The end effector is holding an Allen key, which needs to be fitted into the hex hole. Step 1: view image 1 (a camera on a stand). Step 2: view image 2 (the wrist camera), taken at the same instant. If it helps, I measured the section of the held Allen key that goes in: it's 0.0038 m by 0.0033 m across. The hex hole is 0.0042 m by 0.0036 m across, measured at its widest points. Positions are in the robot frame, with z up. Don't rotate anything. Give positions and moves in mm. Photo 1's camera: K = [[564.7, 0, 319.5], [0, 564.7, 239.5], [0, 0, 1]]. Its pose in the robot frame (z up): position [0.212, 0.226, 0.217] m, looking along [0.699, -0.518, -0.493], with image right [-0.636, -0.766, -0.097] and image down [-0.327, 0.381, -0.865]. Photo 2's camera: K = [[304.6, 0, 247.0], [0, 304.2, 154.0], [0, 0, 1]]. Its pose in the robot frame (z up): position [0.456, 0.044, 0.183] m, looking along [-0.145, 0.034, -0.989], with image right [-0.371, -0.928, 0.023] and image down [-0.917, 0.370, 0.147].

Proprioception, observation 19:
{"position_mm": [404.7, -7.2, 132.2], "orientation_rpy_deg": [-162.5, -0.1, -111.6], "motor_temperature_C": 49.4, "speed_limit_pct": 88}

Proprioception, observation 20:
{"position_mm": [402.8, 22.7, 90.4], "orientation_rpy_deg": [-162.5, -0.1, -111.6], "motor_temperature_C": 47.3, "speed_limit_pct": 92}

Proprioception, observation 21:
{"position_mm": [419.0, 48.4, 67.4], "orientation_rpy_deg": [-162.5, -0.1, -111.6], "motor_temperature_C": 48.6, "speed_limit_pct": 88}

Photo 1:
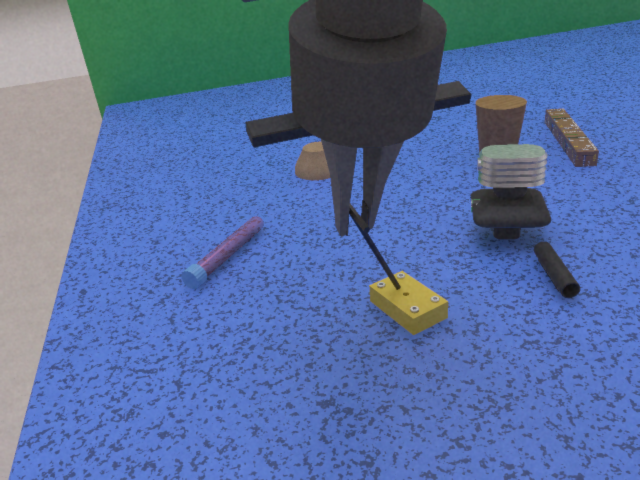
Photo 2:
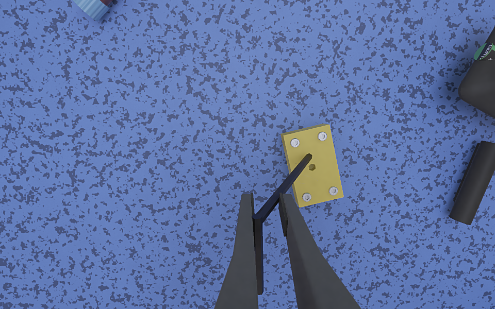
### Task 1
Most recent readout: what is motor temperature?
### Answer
48.6 C
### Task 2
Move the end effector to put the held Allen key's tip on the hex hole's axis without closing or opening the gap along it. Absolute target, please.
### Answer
[412.1, 48.9, 67.4]
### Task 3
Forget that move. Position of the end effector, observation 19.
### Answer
[404.7, -7.2, 132.2]
